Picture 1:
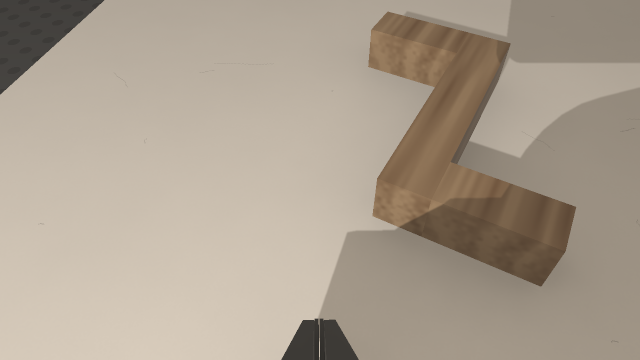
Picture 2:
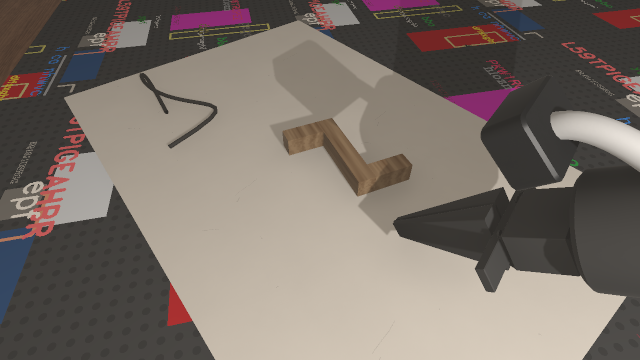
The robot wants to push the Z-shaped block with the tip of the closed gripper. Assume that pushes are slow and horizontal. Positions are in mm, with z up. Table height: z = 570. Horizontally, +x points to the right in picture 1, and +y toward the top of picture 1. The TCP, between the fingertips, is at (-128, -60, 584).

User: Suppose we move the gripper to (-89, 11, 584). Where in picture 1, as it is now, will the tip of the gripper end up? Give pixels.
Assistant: (427, 146)

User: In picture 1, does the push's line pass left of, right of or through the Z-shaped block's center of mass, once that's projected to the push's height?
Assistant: Through it

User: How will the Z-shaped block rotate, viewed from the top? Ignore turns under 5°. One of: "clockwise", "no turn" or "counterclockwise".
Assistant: no turn
